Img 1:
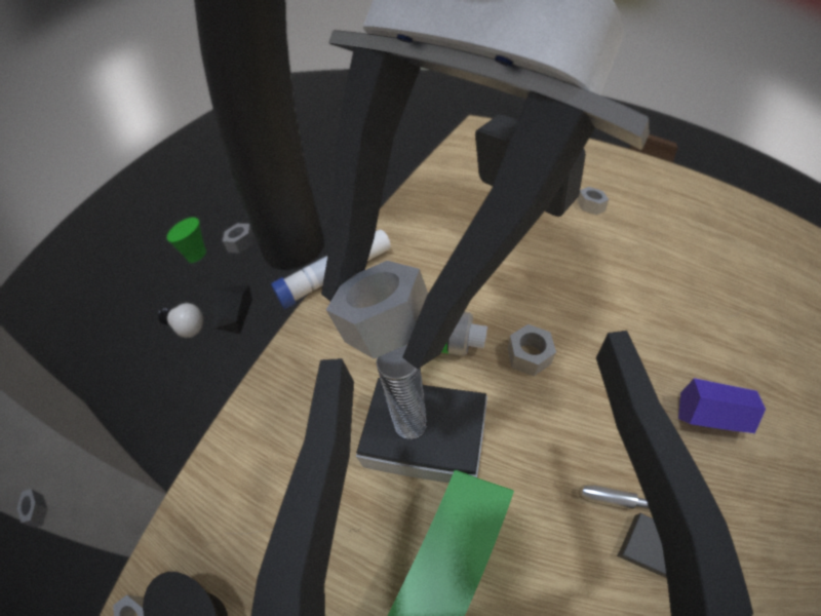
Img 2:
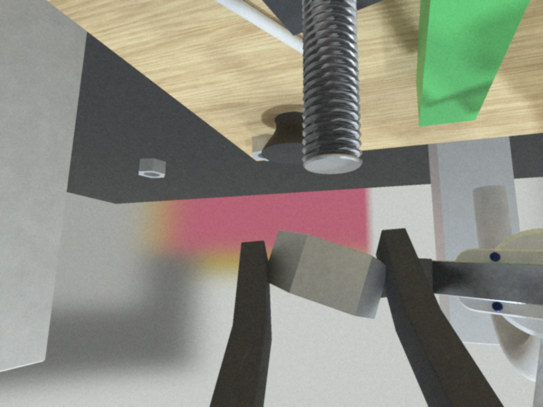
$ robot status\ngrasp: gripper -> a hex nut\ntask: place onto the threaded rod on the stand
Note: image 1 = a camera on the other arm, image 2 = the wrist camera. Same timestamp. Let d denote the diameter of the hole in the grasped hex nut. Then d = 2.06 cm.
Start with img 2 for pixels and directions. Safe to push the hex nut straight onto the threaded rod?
Not yet. Tilt the hex nut's tail end 18° to the right, pivoting on its leading end. Shift the hex nut 1.0 mm nearer to the camera. Then guide it straight on.
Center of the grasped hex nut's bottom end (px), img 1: (388, 323)
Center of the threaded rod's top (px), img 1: (397, 359)
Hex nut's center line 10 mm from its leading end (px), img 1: (379, 303)
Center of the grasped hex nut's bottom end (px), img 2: (333, 247)
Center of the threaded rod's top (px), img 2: (332, 166)
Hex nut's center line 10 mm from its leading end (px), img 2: (323, 277)
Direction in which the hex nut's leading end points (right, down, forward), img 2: [0.32, -0.94, 0.15]
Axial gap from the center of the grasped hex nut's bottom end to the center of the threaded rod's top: 26.9 mm
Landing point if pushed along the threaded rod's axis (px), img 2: (331, 167)
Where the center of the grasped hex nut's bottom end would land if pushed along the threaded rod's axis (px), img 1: (396, 361)
